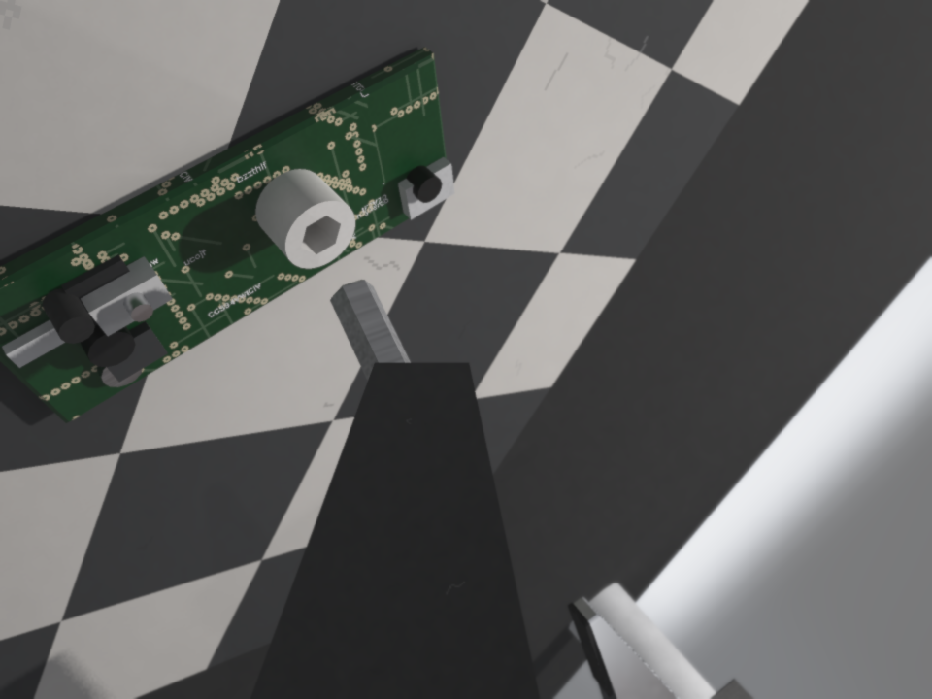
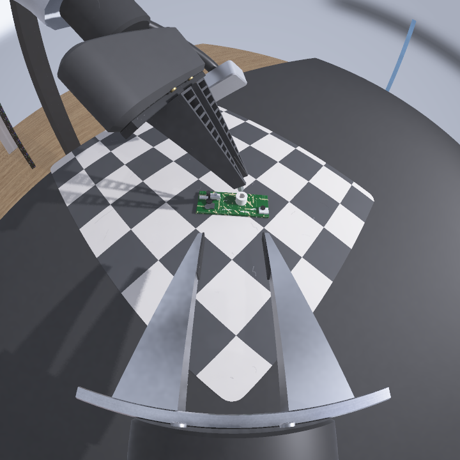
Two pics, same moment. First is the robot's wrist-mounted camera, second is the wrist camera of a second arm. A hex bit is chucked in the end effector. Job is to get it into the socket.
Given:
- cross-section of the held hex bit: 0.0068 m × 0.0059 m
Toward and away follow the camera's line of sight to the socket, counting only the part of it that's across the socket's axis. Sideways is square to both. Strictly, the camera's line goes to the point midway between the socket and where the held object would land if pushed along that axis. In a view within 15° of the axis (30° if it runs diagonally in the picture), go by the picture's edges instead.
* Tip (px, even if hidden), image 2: (240, 189)
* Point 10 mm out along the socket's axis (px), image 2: (242, 189)
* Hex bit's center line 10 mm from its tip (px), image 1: (378, 349)
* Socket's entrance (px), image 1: (321, 235)
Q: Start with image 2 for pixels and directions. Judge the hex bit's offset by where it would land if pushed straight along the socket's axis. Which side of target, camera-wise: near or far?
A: Near.
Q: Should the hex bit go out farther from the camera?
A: Yes
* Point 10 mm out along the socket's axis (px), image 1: (356, 273)
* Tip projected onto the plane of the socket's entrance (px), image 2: (239, 196)
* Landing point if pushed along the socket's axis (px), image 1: (310, 247)
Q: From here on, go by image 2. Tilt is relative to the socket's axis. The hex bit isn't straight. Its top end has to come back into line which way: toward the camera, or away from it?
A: away
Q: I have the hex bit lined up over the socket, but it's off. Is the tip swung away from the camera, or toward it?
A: Away from the camera.
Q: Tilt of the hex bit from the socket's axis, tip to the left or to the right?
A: Right
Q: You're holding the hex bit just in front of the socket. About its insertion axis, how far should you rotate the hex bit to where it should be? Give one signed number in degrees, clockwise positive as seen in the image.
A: -10°
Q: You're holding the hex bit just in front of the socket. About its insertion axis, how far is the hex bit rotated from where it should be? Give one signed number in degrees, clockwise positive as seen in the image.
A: +10°
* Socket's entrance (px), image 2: (241, 195)
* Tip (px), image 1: (350, 290)
